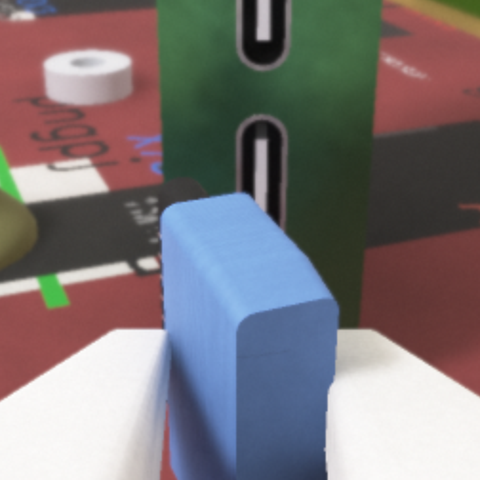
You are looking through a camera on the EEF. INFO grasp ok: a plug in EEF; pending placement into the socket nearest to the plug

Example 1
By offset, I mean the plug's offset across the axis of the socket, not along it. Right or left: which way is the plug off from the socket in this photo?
It's off to the left.
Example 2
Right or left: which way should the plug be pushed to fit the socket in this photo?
It should be pushed to the right.
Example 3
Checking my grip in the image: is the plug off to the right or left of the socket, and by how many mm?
Left, 9.8 mm
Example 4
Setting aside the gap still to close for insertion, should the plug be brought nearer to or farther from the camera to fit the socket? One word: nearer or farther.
farther
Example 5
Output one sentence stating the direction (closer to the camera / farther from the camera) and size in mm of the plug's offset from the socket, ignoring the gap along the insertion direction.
The plug is 5.0 mm closer to the camera.
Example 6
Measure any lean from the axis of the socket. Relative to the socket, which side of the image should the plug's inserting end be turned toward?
Right
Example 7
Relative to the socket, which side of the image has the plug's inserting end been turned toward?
Left
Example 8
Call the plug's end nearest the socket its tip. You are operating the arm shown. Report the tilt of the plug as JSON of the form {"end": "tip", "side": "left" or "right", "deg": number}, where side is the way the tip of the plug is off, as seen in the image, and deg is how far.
{"end": "tip", "side": "left", "deg": 21.9}
